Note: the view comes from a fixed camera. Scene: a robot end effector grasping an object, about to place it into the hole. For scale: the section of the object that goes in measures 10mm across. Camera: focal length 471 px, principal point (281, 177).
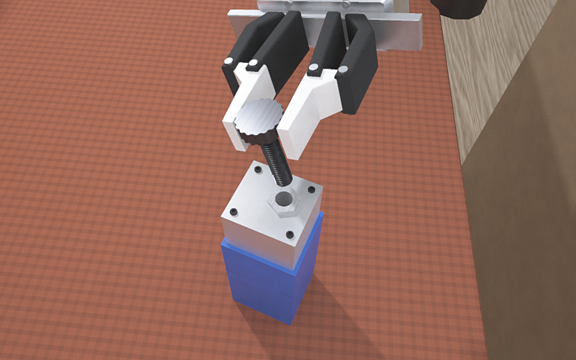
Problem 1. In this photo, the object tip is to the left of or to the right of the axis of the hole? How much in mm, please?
0.1 mm left
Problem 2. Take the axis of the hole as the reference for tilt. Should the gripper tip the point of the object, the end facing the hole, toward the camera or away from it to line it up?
Away from it
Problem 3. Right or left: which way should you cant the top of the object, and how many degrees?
Right, 15 degrees
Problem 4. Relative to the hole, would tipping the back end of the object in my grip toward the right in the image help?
Yes
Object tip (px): (284, 180)
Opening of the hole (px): (283, 198)
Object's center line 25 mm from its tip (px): (272, 150)
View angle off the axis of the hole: 31 deg
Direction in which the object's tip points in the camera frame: [0.24, 0.60, 0.76]
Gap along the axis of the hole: 20.4 mm
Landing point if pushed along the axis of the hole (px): (283, 198)
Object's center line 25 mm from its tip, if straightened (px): (285, 153)
